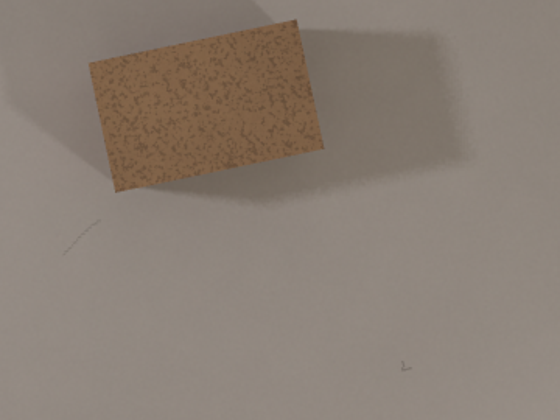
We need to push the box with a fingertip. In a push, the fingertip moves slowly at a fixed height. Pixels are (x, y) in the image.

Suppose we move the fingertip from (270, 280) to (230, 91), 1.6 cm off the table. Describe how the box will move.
It slides, and turns counterclockwise by about 40° (seen from above).
